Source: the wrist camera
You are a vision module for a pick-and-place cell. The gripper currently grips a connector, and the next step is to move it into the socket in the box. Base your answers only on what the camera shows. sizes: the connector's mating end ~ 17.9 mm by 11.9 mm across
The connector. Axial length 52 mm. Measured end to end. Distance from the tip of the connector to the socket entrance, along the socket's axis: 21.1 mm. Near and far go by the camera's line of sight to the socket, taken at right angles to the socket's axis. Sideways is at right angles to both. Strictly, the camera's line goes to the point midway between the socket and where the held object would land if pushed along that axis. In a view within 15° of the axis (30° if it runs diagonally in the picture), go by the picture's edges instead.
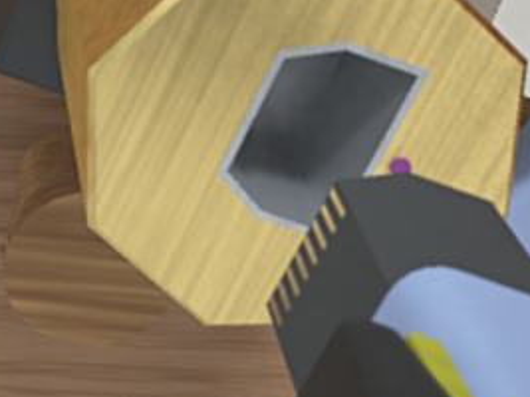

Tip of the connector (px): [367, 265]
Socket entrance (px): [314, 136]
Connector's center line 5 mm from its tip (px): [386, 303]
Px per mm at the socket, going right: 10.7
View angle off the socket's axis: 31°
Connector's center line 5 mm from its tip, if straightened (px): [387, 302]
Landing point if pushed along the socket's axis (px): [301, 140]
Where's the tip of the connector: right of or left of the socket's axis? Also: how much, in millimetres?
Left, 1.3 mm
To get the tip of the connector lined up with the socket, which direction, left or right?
Right
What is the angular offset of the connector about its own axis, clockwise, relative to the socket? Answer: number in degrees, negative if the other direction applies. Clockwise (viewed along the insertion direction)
0
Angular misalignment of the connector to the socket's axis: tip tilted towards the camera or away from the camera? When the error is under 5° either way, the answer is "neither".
neither
